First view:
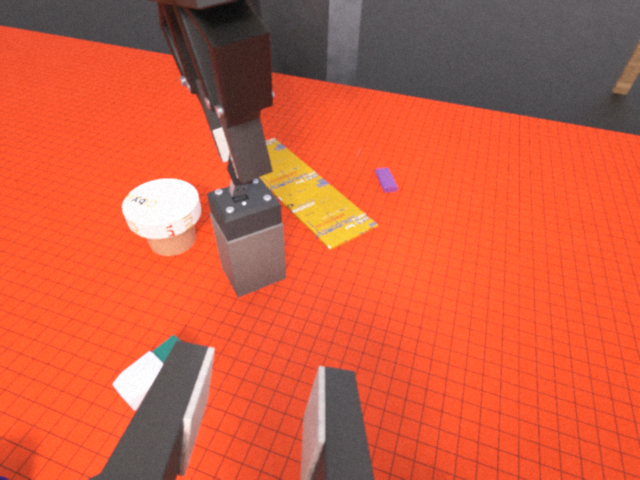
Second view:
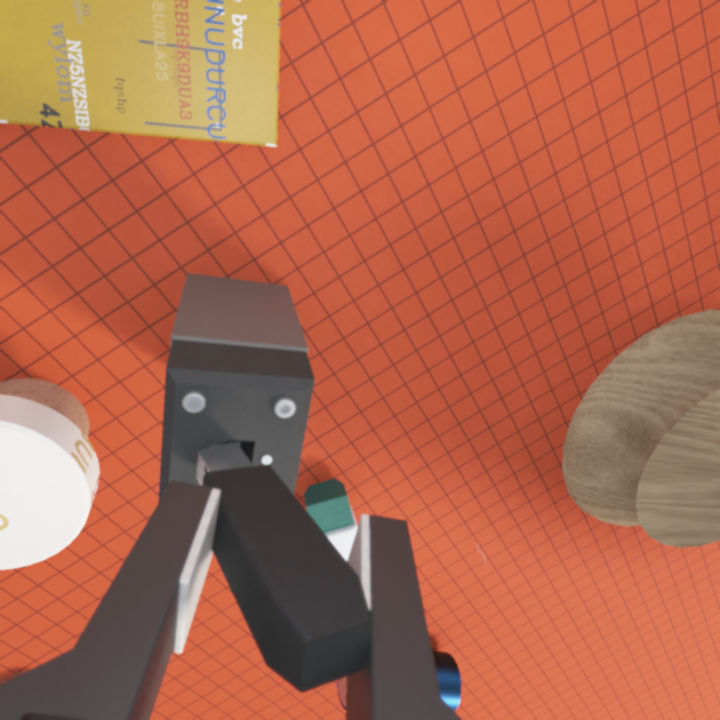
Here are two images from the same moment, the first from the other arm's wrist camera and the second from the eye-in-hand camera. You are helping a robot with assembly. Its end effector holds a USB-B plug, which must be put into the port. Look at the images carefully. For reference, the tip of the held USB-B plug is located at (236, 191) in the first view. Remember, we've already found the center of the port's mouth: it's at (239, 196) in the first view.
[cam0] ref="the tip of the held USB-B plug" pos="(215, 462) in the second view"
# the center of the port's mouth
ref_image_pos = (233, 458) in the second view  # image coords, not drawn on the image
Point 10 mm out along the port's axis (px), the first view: (237, 181)
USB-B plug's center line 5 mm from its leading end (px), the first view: (238, 185)
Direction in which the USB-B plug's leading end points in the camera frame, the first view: [-0.29, 0.54, 0.79]
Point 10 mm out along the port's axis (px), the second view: (233, 489)
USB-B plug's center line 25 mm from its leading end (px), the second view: (261, 534)
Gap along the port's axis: 1.7 mm
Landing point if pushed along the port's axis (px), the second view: (216, 457)
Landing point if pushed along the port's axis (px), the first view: (237, 193)
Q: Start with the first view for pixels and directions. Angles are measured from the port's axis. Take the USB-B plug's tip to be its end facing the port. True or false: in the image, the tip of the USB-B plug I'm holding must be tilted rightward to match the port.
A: True
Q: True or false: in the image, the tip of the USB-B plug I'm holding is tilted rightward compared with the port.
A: False
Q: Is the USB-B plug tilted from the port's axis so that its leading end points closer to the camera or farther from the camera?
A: Farther
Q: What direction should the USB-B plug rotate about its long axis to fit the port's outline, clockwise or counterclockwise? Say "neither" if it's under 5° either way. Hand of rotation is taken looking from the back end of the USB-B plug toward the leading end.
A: neither
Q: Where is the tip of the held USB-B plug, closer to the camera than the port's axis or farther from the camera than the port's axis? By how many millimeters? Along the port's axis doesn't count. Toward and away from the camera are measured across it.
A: 3.2 mm farther
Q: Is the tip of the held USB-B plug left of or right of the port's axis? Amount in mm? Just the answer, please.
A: 0.9 mm left
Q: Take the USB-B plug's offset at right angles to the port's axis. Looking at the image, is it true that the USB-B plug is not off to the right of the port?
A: Yes
